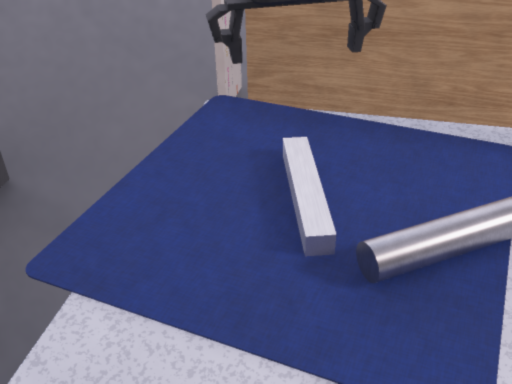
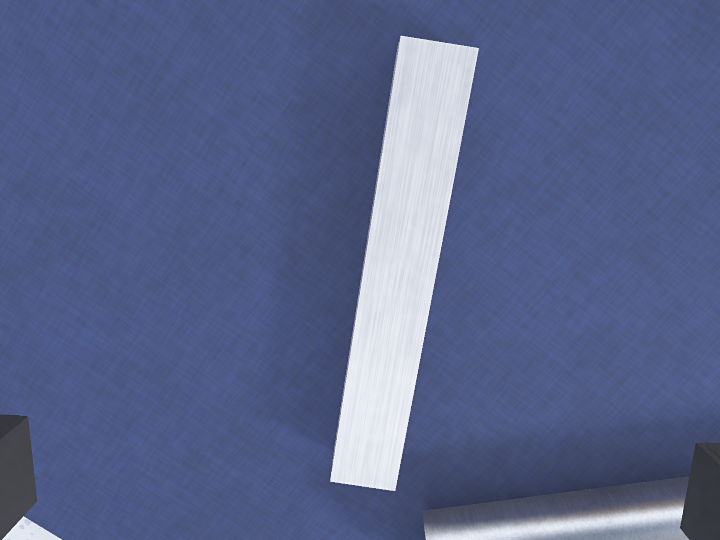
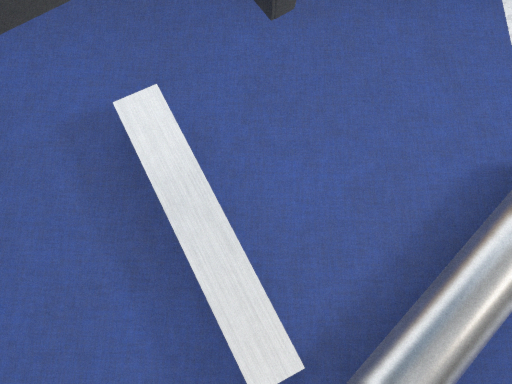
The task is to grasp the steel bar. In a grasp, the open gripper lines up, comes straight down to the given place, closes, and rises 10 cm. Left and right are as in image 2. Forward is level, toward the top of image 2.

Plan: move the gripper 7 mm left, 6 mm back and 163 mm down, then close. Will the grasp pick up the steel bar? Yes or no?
Yes

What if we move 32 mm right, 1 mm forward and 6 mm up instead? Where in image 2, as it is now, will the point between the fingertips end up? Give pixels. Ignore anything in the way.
[567, 490]

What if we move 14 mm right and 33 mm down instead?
[423, 387]

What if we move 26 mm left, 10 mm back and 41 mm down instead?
[254, 409]

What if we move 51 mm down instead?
[362, 355]

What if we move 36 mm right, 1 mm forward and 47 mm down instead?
[507, 360]

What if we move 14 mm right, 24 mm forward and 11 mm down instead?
[438, 315]
